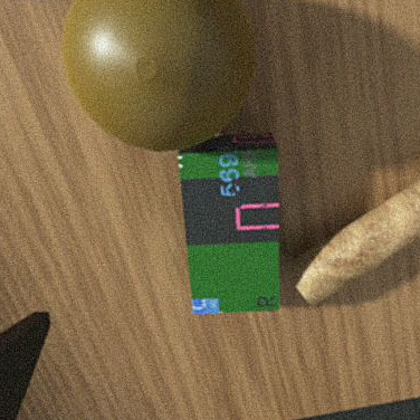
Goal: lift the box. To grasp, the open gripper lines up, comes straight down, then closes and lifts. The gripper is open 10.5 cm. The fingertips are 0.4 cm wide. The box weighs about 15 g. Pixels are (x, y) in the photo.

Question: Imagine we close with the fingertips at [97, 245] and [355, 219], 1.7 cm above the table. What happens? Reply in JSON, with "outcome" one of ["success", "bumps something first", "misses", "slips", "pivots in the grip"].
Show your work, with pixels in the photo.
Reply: Way in: clear.
The fingers overlap it by 0.7 cm from their tips.
Width at the pads: 3.5 cm
Once gripped, the pads press on it head-on.
Weight: about 15 g
Center of mass: [232, 224], 0.1 cm horizontally from the middle of where it's gripped
The pads can hold that.
Answer: {"outcome": "success"}
